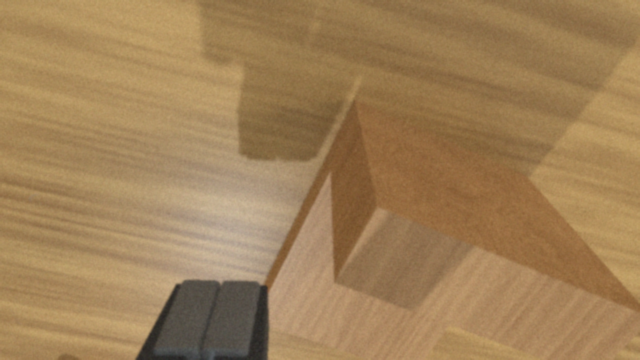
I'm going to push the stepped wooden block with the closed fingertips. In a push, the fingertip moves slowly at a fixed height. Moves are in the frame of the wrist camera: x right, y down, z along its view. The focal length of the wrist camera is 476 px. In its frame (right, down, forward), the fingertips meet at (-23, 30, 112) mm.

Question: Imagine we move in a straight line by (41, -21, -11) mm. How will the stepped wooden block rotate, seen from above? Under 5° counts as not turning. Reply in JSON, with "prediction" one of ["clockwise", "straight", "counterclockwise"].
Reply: {"prediction": "clockwise"}
